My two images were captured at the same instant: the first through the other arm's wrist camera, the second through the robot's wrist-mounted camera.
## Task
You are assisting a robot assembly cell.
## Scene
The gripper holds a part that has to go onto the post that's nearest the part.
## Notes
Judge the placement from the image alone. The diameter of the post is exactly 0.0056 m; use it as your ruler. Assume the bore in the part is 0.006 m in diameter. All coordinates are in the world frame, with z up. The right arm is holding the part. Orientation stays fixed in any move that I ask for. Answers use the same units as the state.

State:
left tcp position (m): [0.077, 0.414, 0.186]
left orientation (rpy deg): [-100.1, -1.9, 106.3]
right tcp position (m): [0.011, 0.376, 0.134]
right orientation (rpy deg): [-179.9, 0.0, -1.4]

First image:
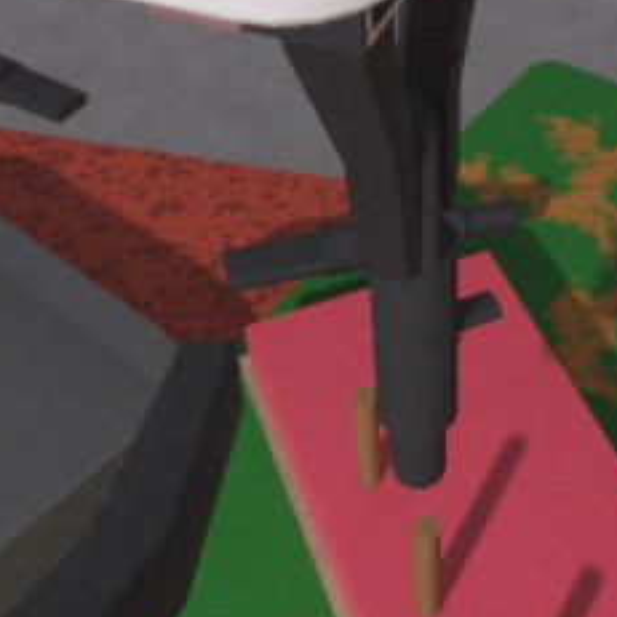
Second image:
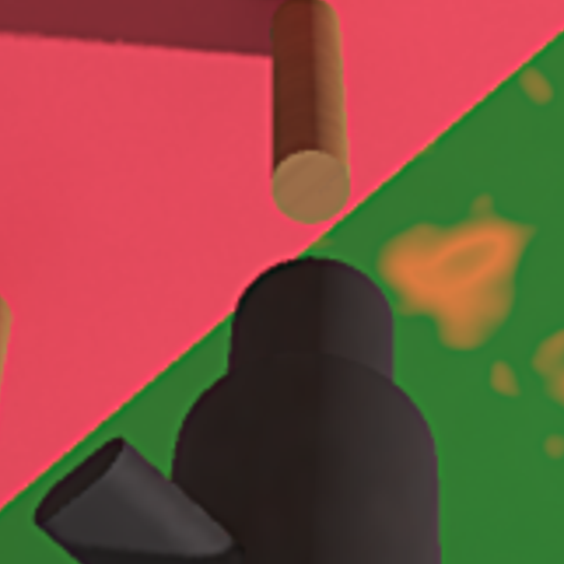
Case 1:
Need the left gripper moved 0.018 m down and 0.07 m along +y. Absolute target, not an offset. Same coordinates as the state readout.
[0.077, 0.484, 0.168]

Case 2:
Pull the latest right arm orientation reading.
[-179.9, 0.0, -1.4]
